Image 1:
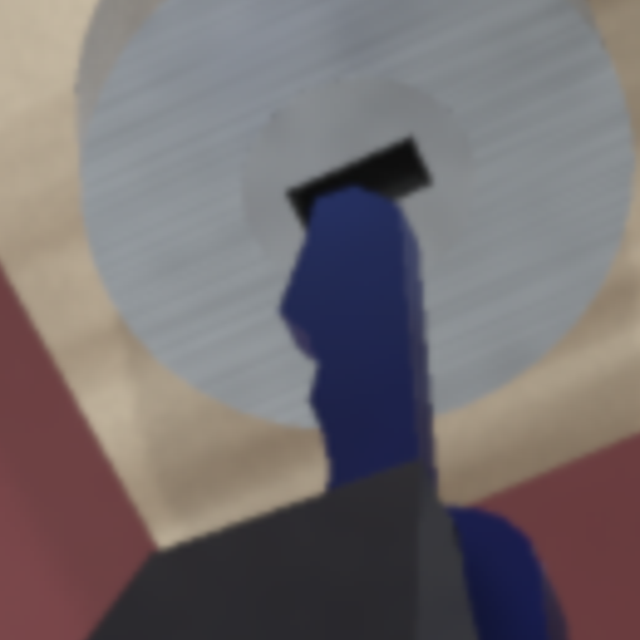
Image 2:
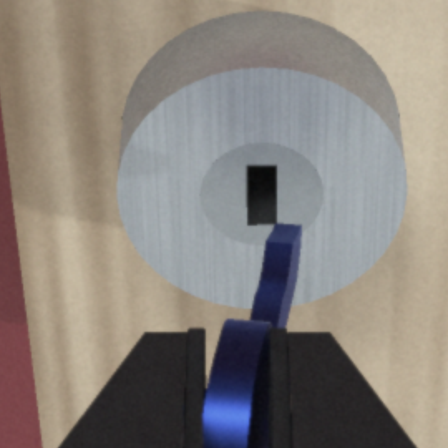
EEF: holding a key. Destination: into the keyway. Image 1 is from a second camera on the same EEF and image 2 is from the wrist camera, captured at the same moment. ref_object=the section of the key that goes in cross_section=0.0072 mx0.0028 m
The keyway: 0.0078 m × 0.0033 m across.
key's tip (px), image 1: (344,212)
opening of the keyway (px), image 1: (359,187)
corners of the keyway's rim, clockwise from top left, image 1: (284,191), (411,134), (434,183), (308,239)
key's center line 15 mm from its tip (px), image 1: (353,389)
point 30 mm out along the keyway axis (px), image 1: (420,452)
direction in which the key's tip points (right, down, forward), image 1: [-0.03, -0.71, 0.71]
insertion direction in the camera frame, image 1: [-0.10, -0.57, 0.82]
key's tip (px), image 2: (288,233)
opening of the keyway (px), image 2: (262,195)
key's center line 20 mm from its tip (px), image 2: (263,334)
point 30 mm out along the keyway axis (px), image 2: (265,377)
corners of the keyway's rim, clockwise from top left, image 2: (246,164), (277,164), (277,224), (247,225)
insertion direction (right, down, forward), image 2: [0.00, -0.68, 0.73]
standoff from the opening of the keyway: 7.7 mm
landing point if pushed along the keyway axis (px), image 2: (286,190)
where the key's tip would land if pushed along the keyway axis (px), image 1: (331,151)
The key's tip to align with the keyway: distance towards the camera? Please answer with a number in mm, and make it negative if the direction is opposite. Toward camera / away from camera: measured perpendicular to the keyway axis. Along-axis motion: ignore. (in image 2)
-0.5
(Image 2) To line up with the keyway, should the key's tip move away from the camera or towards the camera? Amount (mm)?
0.5 mm away
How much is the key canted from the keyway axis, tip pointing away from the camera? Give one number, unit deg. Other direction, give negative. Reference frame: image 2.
8
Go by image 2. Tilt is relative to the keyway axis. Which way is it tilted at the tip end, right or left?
right
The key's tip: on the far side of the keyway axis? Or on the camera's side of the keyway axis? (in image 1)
camera's side
